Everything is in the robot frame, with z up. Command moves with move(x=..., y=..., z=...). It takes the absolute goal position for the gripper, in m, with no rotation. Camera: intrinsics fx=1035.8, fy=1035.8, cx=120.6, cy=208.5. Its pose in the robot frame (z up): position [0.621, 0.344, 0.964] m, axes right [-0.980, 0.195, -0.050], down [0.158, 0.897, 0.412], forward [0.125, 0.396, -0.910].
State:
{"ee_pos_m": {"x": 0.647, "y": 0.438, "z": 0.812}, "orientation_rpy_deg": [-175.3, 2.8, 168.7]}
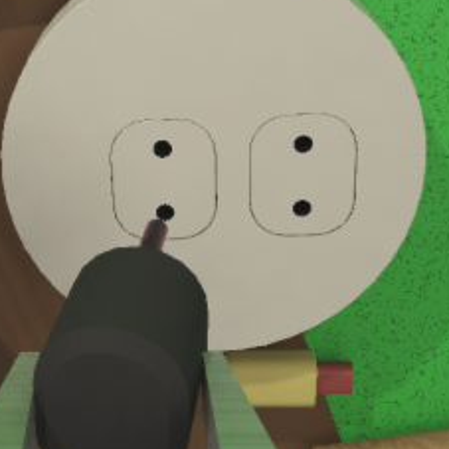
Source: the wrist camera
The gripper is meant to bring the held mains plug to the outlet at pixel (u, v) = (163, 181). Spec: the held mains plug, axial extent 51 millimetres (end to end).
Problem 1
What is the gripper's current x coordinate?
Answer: 0.647
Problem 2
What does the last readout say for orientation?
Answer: [-175.3, 2.8, 168.7]
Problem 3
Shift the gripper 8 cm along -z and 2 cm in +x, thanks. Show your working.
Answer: Now at {"x": 0.647, "y": 0.438, "z": 0.812}
Move by {"x": 0.020, "y": 0.000, "z": -0.080}
x: 0.647 + 0.020 = 0.667
y: 0.438 + 0.000 = 0.438
z: 0.812 - 0.080 = 0.732
So: move(x=0.667, y=0.438, z=0.732)
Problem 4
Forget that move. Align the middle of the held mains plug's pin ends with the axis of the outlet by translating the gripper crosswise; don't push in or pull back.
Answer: move(x=0.649, y=0.452, z=0.812)
